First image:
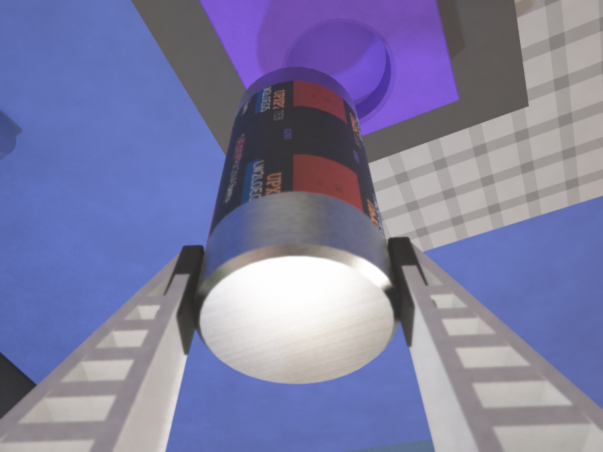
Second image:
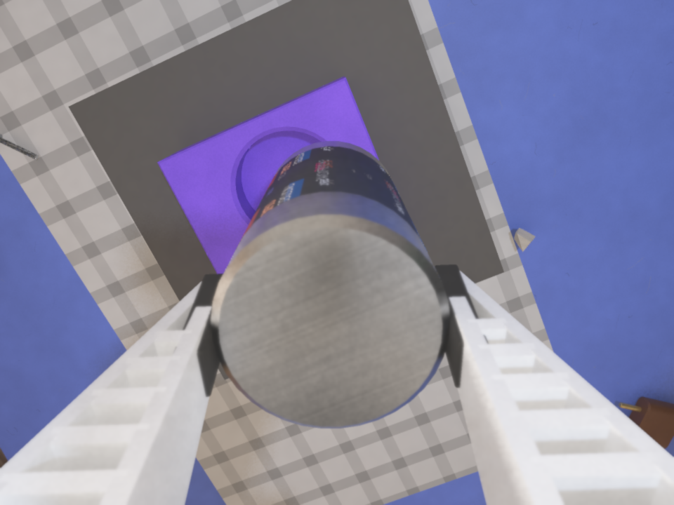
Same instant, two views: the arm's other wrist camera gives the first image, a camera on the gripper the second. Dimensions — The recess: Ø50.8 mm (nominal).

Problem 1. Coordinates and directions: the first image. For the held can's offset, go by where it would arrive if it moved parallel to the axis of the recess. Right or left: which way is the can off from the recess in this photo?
It's off to the left.
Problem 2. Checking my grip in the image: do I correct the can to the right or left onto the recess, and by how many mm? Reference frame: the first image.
Right, 20.1 mm
